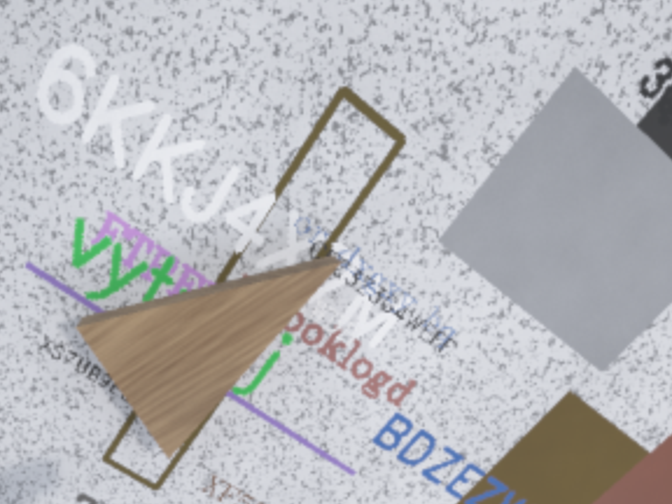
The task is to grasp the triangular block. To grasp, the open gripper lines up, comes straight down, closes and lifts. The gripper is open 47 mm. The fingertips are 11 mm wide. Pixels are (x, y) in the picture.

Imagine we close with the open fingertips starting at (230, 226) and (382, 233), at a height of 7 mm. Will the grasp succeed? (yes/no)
no
